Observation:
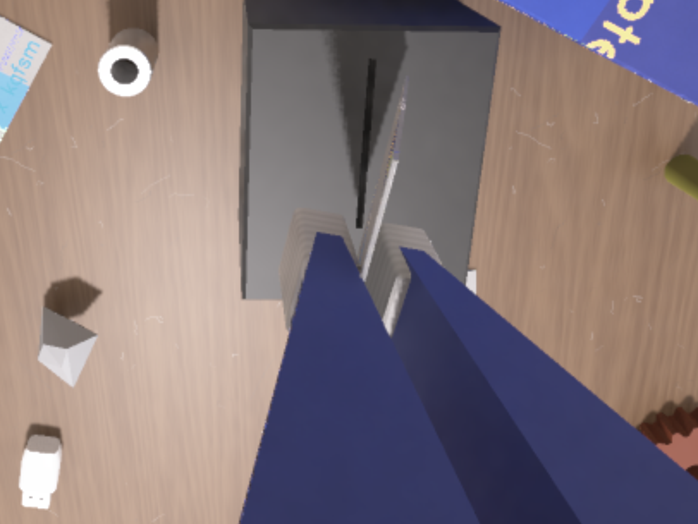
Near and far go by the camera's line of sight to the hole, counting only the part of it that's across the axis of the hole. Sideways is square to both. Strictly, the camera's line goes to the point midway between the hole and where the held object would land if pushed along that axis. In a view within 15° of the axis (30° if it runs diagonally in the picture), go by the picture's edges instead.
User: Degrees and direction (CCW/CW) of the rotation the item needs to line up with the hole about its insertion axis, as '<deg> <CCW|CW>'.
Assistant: 11 CCW
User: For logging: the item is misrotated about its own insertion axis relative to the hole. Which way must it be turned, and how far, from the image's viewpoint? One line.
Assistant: counterclockwise 11 degrees
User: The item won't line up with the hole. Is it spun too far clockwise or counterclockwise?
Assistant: It's spun 11° too far clockwise.
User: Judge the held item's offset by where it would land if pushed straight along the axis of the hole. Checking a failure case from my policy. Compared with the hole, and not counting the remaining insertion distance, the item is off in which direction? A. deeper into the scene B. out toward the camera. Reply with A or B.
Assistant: A
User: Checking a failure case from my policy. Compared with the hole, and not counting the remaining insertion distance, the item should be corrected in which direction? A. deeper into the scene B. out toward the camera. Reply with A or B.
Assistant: B
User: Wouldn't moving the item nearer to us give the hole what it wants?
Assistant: Yes
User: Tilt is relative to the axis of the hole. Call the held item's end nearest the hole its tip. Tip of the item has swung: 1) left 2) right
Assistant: 2
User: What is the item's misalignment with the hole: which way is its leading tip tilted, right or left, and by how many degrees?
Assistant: Right, 11 degrees
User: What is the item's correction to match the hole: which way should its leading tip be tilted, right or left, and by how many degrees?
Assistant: Left, 11 degrees
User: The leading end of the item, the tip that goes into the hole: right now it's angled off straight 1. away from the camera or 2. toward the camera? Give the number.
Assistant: 1
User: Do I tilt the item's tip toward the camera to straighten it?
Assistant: Yes.
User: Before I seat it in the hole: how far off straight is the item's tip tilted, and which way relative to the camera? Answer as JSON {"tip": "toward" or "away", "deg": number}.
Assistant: {"tip": "away", "deg": 17}
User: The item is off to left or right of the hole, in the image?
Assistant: Right
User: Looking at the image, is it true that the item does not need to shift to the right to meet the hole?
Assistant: Yes
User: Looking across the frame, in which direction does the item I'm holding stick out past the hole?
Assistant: To the right.
